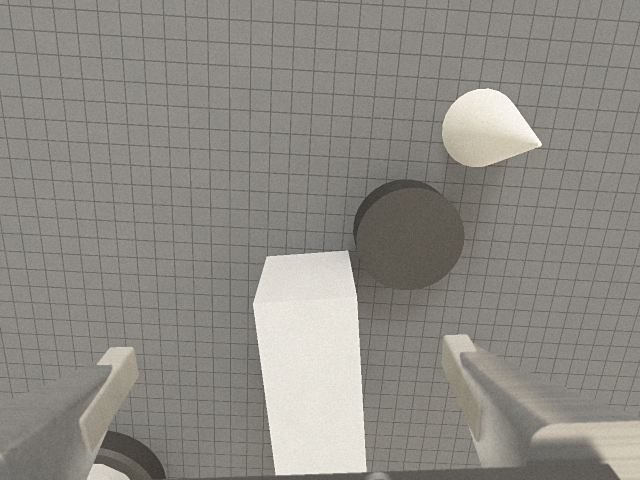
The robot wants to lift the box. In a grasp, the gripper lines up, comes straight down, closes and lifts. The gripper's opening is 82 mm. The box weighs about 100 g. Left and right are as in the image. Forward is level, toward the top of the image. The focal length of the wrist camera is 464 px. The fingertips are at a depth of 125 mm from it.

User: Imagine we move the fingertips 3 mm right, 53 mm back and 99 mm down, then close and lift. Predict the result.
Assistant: The fingers miss it, and close on air.
